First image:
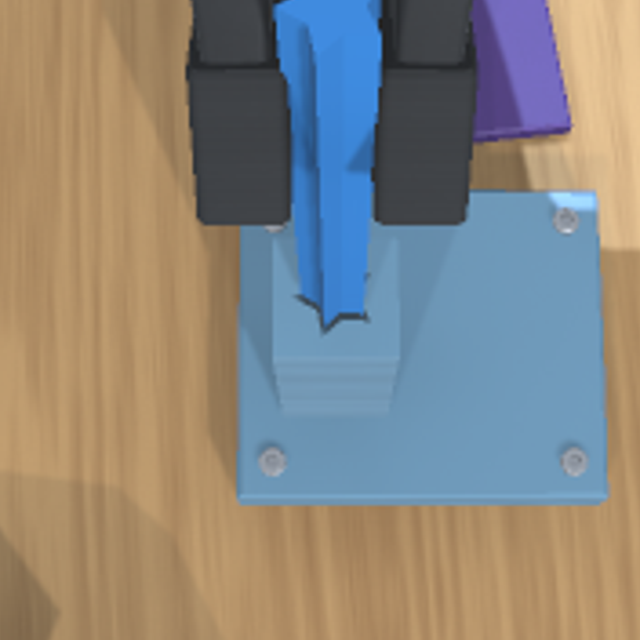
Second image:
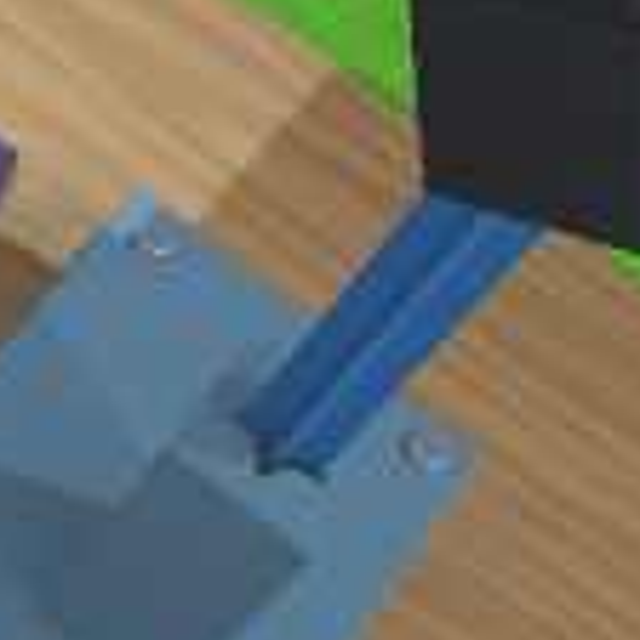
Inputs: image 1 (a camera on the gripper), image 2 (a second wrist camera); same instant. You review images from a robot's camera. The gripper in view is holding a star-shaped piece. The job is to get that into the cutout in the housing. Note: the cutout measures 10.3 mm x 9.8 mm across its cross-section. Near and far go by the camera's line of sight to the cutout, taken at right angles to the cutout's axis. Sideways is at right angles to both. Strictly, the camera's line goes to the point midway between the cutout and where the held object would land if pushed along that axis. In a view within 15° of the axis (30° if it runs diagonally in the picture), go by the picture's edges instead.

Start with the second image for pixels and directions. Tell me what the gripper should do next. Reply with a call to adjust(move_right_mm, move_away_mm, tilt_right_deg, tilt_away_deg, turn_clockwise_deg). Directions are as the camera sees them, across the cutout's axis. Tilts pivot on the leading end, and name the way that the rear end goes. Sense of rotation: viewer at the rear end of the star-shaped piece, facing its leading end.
adjust(0.0, 0.1, 0, 0, 0)
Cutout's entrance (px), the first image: [335, 297]
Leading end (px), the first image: [335, 294]
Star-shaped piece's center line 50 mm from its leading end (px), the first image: [334, 156]
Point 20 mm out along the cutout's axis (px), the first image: [336, 252]
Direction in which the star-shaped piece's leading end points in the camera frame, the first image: [0.00, 0.15, 0.99]
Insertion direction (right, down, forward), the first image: [0.00, 0.15, 0.99]
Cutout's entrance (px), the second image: [288, 436]
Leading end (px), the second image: [293, 430]
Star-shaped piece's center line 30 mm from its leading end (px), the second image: [441, 258]
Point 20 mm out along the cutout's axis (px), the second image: [381, 328]
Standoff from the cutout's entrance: 1.3 mm
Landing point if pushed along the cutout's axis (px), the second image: [287, 436]
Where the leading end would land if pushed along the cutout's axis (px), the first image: [335, 297]
